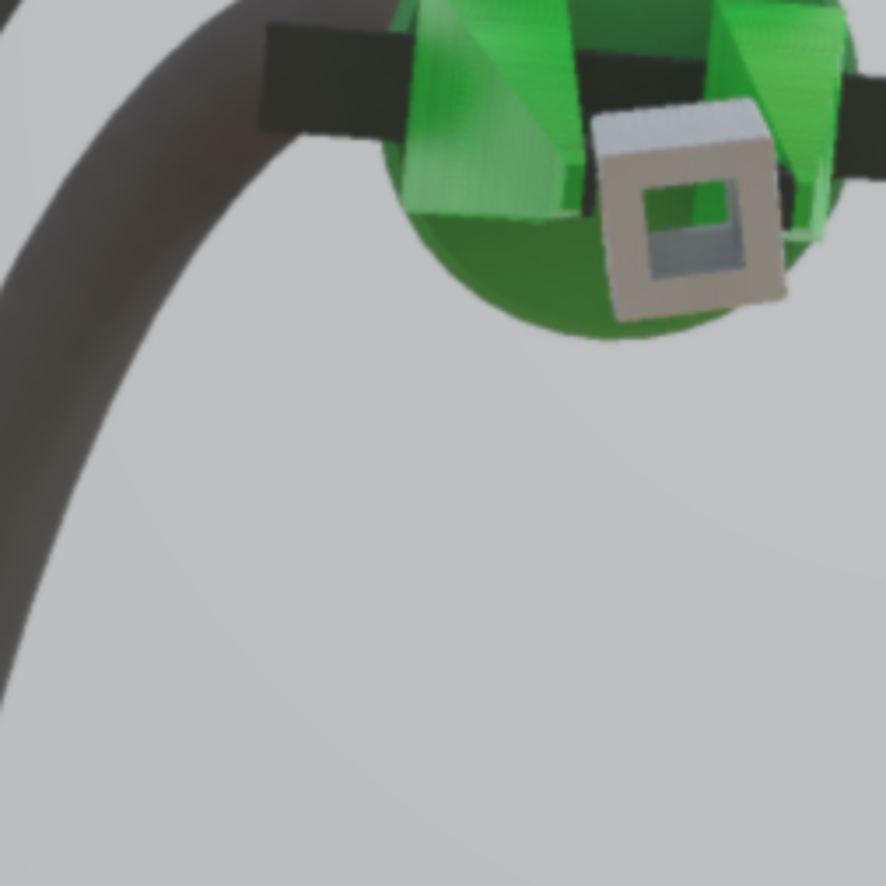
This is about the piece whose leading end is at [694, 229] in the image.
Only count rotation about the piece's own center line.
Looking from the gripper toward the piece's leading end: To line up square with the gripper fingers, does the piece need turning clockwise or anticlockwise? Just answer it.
anticlockwise

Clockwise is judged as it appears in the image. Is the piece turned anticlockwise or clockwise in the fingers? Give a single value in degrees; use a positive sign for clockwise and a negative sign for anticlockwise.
-12
